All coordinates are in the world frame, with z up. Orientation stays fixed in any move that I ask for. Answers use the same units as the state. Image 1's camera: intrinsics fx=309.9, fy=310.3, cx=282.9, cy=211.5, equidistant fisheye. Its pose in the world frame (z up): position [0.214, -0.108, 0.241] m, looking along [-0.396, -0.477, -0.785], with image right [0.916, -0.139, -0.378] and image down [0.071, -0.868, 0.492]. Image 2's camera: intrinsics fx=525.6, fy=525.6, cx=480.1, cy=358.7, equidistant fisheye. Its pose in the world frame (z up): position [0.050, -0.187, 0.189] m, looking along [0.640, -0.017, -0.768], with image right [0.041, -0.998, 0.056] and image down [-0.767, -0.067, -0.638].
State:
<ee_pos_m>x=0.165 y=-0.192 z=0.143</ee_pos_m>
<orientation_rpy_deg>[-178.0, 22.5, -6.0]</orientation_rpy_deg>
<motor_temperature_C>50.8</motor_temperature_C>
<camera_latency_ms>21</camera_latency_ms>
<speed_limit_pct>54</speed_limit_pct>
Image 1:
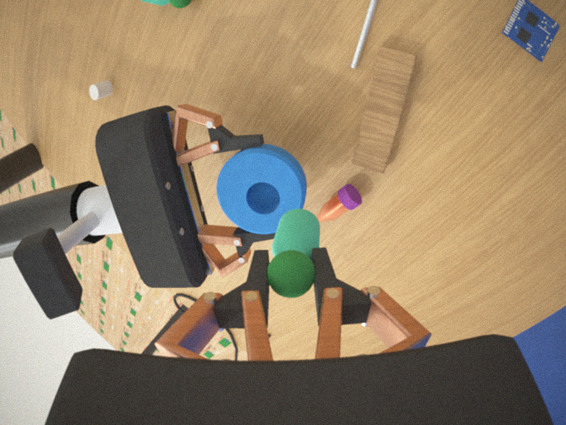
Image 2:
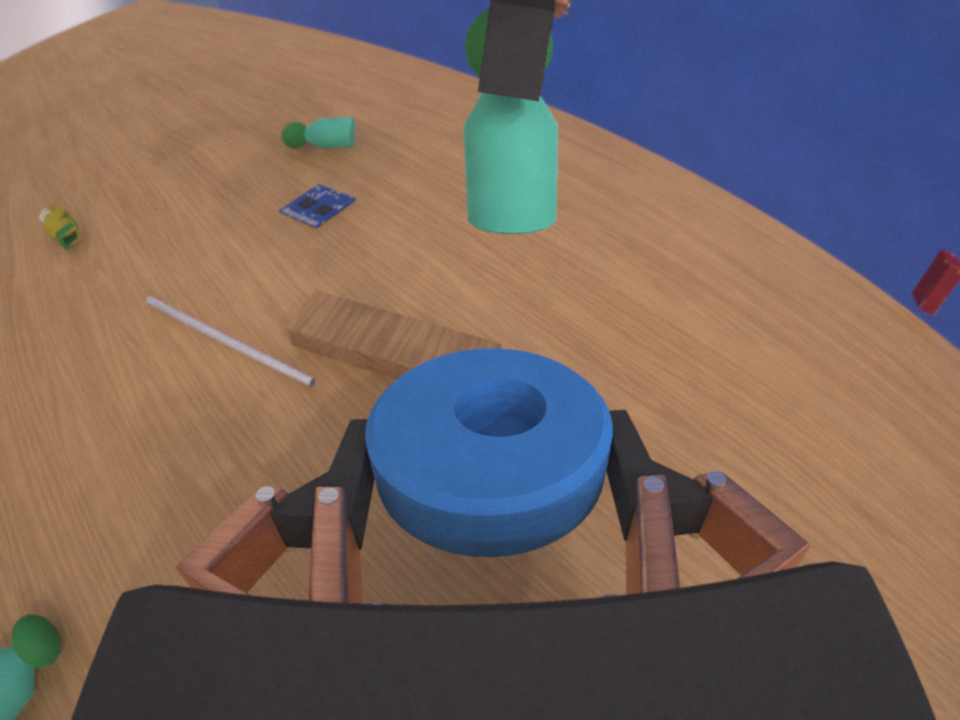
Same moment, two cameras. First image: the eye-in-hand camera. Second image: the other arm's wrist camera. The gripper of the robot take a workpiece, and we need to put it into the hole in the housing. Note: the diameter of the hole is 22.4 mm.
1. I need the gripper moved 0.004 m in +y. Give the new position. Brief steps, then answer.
Now at x=0.165 y=-0.192 z=0.143
Move by x=0.000 y=0.004 z=0.000
x: 0.165 + 0.000 = 0.165
y: -0.192 + 0.004 = -0.188
z: 0.143 + 0.000 = 0.143
So: x=0.165 y=-0.188 z=0.143
